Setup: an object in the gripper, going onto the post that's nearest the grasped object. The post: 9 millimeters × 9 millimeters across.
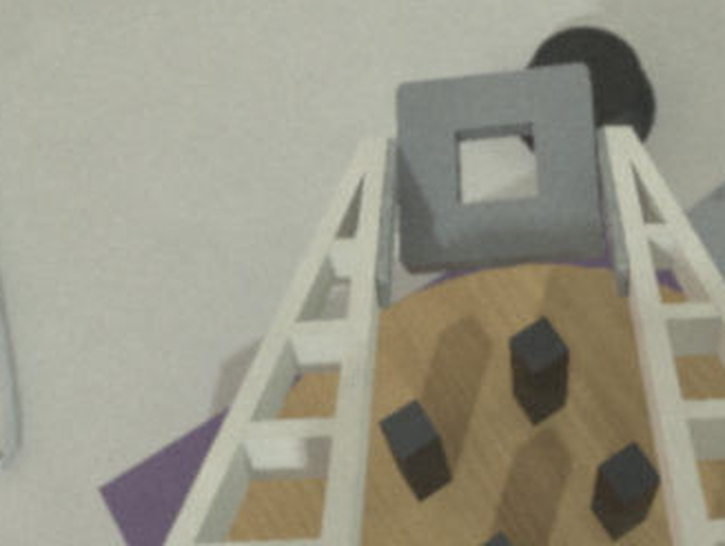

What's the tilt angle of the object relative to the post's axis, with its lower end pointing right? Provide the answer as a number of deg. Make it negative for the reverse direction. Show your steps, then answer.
Lower end at [499, 173]
10 mm back along its center line: [489, 147]
If it were straight, that would be at [497, 142]
The difference has a component of 8.6 px left
At about 7.2 px/mm, that's 8.6 / 7.2 = 1.2 mm
Its back end leans asin(1.2 / 10) = 7° that way, so its lower end points right
Answer: 7
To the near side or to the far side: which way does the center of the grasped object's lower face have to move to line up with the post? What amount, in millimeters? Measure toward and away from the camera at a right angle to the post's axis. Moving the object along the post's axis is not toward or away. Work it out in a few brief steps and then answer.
Lower end at [499, 173], post at [539, 344]
Gap along the axis ≈ 80.1 mm
Pushed straight on, it lands at [510, 346]
Its miss has a component of 2.0 px to the near side
Scale that way ≈ 4.74 px/mm
Offset = 2.0 / 4.74 = 0.4 mm
Answer: 0.4 mm to the far side
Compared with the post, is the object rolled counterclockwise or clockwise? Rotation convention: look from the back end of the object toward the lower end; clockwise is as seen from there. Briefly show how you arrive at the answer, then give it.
Across its lower end, its midline runs from [403, 183] to [597, 164]
Matched to the post, that would run from [418, 229] to [579, 119]
So it's rolled about 31° clockwise
Answer: clockwise
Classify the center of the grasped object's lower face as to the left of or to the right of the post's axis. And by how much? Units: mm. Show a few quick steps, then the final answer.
Lower end at [499, 173], post at [539, 344]
Gap along the axis ≈ 80.1 mm
Pushed straight on, it lands at [510, 346]
Its miss has a component of 28.6 px left
Scale that way ≈ 4.94 px/mm
Offset = 28.6 / 4.94 = 5.8 mm
Answer: 5.8 mm left
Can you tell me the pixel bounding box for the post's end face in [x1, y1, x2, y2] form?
[508, 314, 570, 373]
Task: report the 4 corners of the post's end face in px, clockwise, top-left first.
[508, 338], [545, 314], [570, 349], [533, 373]
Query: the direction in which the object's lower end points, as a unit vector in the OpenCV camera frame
[0.15, 0.37, 0.92]
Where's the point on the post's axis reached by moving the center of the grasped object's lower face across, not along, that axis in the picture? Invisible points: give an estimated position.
[539, 170]
